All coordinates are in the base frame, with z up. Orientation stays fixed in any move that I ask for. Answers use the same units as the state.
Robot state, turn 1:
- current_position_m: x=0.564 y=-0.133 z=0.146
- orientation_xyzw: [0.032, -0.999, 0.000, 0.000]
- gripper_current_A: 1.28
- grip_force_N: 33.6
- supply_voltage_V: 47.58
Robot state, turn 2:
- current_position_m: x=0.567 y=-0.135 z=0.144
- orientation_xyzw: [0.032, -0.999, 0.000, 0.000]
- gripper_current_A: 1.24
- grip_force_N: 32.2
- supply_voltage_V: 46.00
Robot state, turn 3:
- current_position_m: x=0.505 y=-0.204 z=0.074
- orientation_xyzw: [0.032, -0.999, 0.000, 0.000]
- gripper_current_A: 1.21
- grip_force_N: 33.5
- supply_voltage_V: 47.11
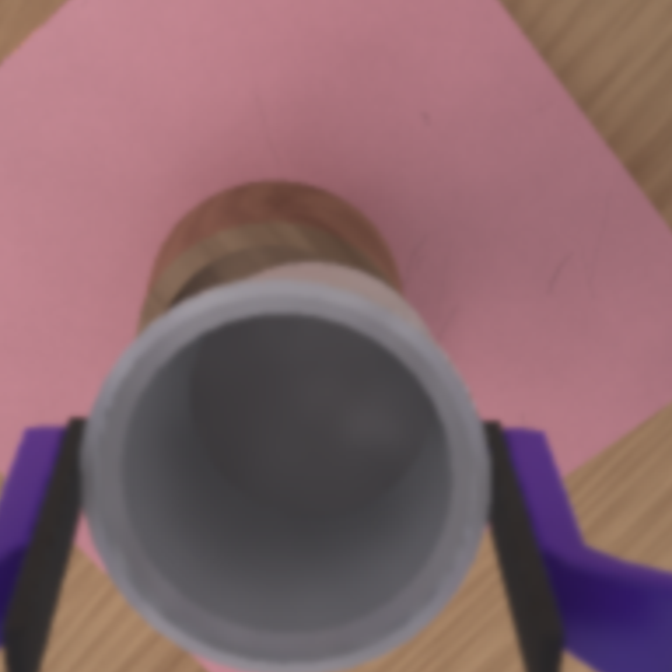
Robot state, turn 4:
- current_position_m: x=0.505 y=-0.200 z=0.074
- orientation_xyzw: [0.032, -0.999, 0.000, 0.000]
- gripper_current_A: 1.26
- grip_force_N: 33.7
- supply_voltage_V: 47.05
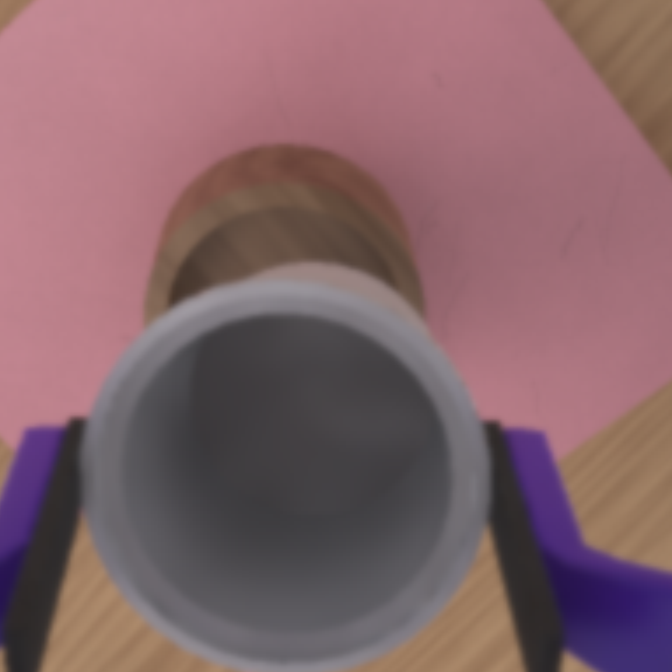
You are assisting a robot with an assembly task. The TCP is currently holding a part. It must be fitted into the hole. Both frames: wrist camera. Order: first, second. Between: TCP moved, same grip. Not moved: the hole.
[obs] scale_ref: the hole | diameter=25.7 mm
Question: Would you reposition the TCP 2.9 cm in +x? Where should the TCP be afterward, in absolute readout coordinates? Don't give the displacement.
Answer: x=0.534 y=-0.200 z=0.074
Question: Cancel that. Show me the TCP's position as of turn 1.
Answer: x=0.564 y=-0.133 z=0.146
